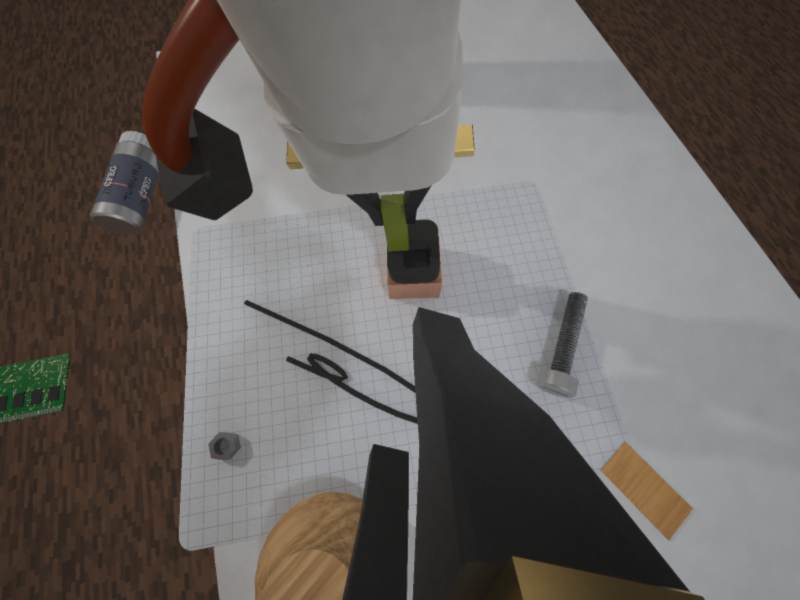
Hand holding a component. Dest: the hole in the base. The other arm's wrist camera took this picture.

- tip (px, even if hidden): [398, 245]
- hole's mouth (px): [416, 257]
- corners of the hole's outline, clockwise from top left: [403, 248], [429, 247], [430, 265], [404, 266]
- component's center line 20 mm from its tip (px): [396, 228]
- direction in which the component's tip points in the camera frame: [0.07, 0.51, 0.86]
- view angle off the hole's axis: 27.0°
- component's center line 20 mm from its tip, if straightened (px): [396, 232]
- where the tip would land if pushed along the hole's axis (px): [398, 246]
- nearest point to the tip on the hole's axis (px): [416, 256]
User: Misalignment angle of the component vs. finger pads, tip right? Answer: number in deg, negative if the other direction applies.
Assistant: -0.1
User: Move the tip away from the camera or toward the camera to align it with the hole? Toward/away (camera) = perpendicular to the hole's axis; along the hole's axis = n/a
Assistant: toward
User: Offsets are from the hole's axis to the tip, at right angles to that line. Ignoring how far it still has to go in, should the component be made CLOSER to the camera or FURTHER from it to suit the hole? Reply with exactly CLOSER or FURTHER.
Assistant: CLOSER
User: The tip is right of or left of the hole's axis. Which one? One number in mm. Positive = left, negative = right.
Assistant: 13.6
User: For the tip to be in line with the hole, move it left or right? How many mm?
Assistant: 13.6 mm right
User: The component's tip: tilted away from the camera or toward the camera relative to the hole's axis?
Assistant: toward
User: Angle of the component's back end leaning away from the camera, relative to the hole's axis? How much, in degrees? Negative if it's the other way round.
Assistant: 10.5
